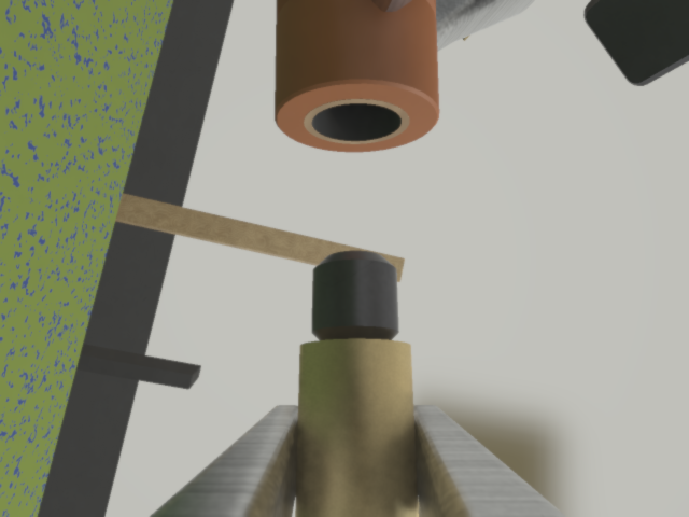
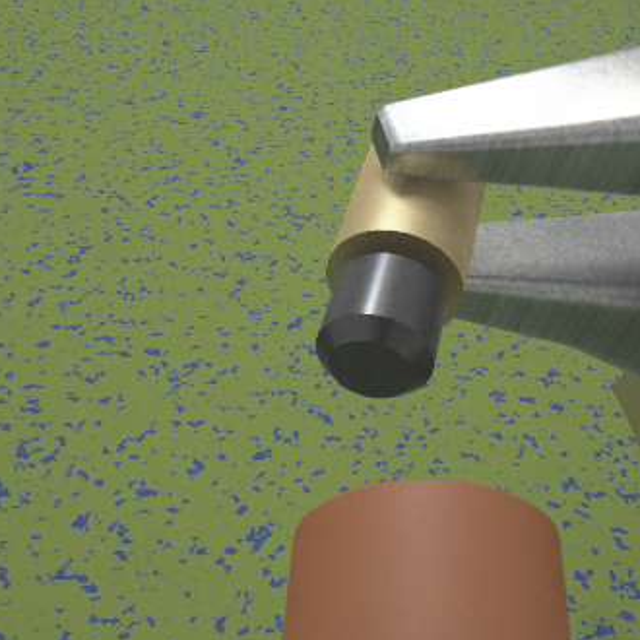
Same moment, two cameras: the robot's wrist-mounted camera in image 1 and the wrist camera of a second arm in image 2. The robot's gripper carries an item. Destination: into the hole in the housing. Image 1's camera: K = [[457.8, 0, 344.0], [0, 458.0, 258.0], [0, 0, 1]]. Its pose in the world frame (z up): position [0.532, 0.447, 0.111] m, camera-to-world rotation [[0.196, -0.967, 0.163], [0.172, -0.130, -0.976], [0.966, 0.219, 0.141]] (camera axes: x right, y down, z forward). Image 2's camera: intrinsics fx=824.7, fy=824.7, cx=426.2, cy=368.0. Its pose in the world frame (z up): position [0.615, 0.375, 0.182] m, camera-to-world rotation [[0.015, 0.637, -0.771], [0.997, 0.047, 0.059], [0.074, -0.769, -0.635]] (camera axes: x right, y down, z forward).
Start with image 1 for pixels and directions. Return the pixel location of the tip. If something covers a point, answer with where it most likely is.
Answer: (354, 259)

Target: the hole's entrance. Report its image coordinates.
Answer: (356, 123)

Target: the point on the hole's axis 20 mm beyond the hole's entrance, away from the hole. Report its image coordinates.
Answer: (357, 250)

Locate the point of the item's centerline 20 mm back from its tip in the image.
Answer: (355, 386)

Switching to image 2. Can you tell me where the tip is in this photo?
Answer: (370, 370)

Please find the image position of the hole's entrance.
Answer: (426, 545)

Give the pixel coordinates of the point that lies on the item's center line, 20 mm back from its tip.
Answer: (403, 253)

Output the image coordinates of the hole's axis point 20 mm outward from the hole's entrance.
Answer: (426, 381)

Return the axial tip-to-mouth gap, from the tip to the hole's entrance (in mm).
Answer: 20.5

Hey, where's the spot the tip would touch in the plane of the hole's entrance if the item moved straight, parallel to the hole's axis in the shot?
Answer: (361, 539)

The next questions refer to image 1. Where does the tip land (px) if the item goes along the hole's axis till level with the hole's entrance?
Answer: (353, 139)

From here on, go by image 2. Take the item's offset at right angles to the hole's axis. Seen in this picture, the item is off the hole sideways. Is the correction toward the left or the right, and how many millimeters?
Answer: Toward the right, 6.2 mm

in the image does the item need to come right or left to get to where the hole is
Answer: right

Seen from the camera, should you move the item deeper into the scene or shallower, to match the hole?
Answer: Deeper

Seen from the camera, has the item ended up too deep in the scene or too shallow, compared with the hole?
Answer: Too shallow

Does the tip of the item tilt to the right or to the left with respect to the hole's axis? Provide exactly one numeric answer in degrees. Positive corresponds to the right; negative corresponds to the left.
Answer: -9.5

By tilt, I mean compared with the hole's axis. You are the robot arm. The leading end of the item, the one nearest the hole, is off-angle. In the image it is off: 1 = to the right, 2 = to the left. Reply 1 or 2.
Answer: 2

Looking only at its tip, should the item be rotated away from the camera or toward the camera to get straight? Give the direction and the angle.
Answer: Away from the camera, 2.2°

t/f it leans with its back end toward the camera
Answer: false
